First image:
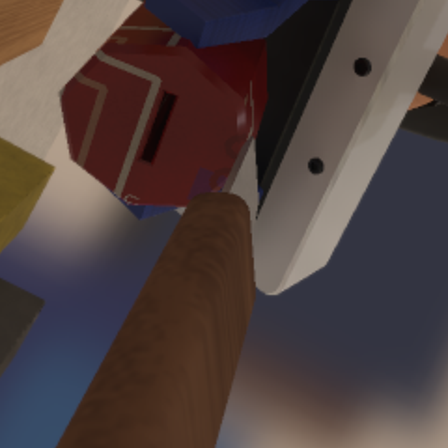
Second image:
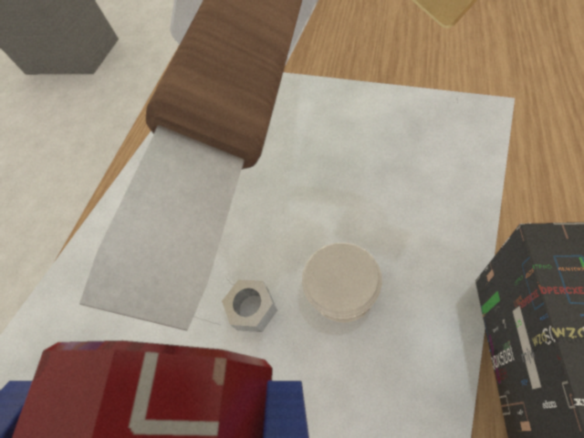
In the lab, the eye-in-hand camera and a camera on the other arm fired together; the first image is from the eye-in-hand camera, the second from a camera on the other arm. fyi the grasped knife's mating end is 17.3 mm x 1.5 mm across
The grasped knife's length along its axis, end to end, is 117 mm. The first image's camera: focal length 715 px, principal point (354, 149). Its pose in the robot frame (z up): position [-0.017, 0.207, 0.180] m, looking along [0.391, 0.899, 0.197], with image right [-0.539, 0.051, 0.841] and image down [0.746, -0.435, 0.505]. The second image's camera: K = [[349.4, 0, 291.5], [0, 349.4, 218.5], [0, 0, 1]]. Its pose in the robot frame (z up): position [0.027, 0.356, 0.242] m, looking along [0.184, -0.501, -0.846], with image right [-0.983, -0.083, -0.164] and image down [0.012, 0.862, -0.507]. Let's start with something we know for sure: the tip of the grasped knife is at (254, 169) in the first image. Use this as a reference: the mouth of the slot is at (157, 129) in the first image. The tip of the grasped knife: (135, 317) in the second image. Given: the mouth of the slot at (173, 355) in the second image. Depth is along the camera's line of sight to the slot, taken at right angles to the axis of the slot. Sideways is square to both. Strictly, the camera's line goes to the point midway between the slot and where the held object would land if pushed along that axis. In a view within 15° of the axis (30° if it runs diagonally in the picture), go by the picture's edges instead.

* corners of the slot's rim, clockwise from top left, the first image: (164, 92), (175, 97), (150, 164), (139, 160)
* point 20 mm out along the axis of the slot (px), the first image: (130, 176)
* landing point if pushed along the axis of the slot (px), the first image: (256, 163)
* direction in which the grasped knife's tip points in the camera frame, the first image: [0.02, -0.37, 0.93]
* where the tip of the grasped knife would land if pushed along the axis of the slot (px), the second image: (130, 337)
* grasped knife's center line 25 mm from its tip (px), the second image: (187, 183)

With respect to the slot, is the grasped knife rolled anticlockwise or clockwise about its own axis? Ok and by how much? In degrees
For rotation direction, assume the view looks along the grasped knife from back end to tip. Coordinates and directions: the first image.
26° anticlockwise

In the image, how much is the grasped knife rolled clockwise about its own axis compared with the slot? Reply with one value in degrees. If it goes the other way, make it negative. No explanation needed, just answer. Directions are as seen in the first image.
-26
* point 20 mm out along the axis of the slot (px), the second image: (191, 261)

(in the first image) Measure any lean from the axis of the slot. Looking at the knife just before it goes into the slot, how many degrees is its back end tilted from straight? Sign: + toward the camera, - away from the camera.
+6°
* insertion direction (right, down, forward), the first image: [0.02, -0.48, 0.87]
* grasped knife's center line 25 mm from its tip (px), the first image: (234, 222)
